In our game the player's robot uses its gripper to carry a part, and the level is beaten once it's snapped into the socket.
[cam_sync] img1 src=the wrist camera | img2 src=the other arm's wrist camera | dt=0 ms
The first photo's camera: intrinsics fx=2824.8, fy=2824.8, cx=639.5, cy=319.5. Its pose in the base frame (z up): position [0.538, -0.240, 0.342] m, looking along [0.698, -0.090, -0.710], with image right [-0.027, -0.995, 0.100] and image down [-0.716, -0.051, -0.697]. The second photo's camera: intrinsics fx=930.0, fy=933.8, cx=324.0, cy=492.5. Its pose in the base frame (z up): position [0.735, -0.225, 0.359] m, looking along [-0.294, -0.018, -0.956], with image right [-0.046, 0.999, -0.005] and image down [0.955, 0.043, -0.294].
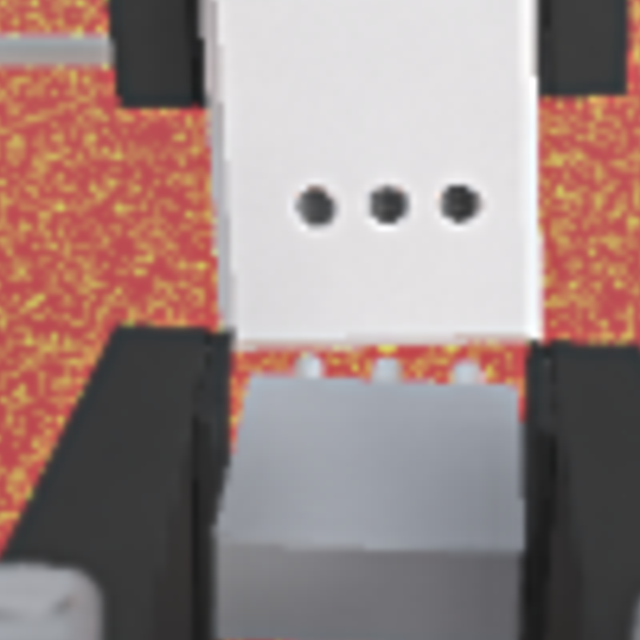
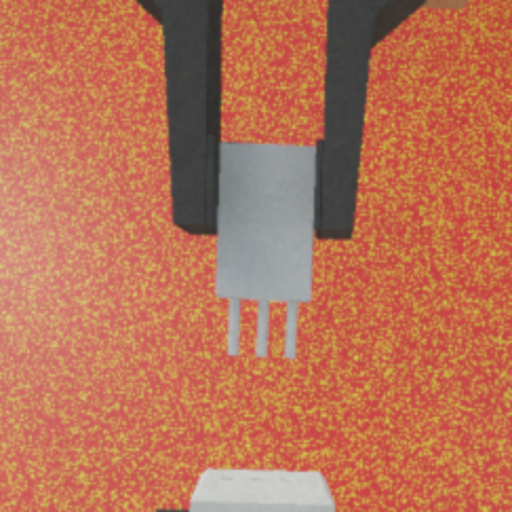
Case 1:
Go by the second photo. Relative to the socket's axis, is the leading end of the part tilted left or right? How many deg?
left, 1°

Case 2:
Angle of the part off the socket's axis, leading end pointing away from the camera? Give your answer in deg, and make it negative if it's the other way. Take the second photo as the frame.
0

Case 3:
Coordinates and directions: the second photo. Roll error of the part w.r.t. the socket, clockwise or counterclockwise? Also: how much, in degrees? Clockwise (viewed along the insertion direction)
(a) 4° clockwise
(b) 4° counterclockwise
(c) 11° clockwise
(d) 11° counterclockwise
a

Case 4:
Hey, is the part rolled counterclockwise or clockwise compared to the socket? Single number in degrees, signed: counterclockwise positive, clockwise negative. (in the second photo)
-4

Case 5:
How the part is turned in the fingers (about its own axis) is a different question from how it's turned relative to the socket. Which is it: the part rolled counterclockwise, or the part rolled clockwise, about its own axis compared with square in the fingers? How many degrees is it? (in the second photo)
0°

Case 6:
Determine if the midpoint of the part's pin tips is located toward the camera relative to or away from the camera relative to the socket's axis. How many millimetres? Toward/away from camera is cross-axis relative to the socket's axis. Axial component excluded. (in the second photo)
away, 5 mm

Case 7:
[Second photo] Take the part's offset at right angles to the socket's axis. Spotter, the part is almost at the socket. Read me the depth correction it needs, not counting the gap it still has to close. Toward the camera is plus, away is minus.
+5 mm
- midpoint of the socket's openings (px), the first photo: [386, 207]
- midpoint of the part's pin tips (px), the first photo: [387, 371]
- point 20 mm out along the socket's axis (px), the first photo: [382, 294]
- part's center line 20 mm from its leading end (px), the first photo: [377, 487]
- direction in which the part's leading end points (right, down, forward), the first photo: [-0.05, -0.32, 0.95]
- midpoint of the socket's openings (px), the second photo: [259, 479]
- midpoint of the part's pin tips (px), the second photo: [261, 356]
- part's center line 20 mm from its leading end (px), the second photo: [266, 240]
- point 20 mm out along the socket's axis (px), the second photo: [262, 364]
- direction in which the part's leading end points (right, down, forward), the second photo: [-0.05, 0.98, 0.18]
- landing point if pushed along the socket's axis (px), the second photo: [258, 474]
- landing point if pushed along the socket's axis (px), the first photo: [392, 272]

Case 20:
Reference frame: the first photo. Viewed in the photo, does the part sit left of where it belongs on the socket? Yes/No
No
